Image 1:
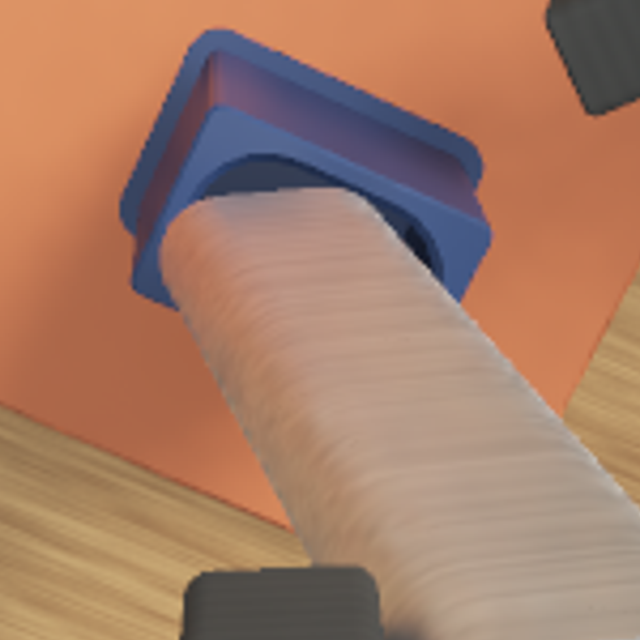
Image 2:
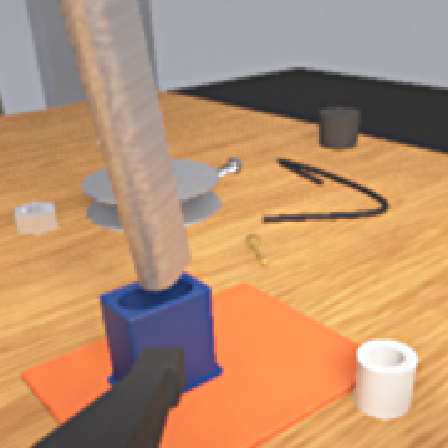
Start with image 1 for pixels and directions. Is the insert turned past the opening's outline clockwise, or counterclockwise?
counterclockwise
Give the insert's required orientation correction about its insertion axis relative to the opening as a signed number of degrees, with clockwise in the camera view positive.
28°
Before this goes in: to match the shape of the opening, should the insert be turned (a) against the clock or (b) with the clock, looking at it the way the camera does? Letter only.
b
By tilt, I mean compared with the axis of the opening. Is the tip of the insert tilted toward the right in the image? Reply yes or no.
no
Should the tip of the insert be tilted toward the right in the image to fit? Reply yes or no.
yes
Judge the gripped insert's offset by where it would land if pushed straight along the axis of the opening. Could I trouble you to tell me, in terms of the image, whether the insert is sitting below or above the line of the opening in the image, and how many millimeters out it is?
Above, 2 mm
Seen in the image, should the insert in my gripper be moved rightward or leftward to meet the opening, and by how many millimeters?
Rightward, 4 mm
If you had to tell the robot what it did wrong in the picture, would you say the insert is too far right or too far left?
I'd say it's too far left.
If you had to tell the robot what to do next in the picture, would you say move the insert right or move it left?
I'd say move it right.
